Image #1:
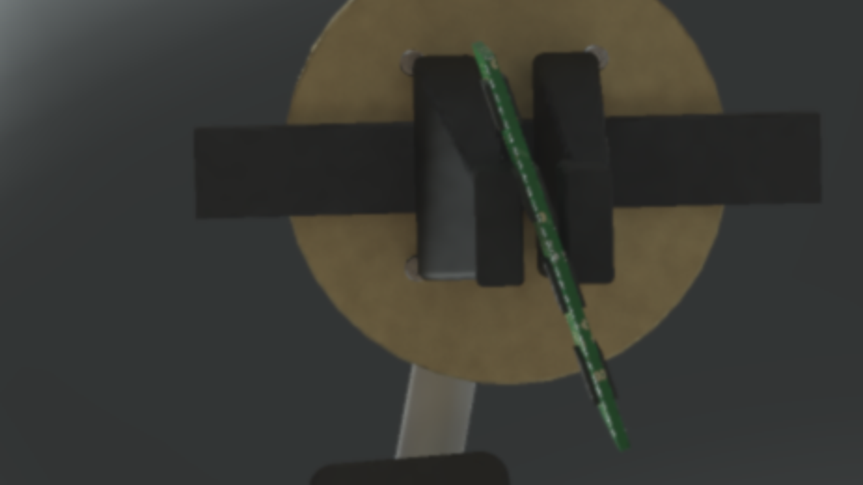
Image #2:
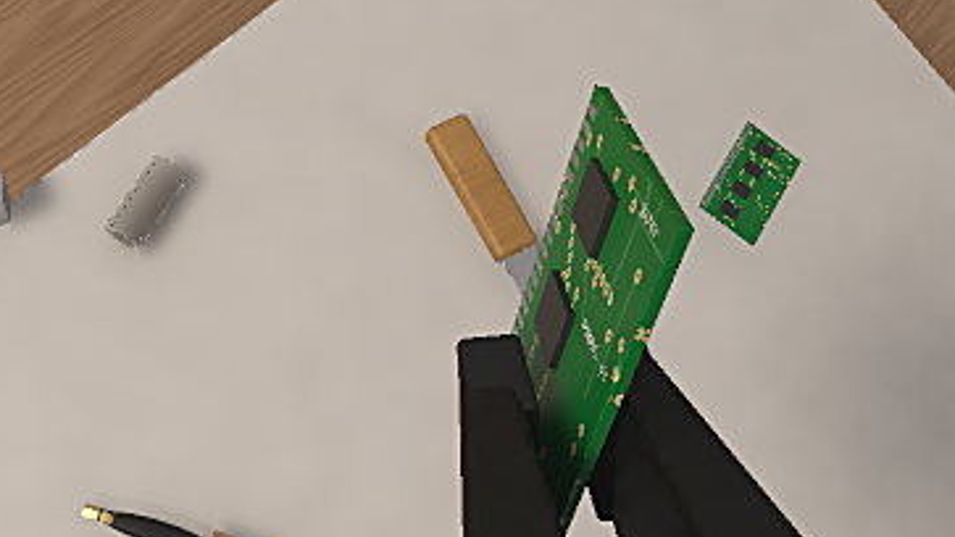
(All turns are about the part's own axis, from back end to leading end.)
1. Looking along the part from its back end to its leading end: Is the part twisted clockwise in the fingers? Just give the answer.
Yes
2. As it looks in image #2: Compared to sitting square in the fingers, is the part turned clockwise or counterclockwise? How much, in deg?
18 deg clockwise
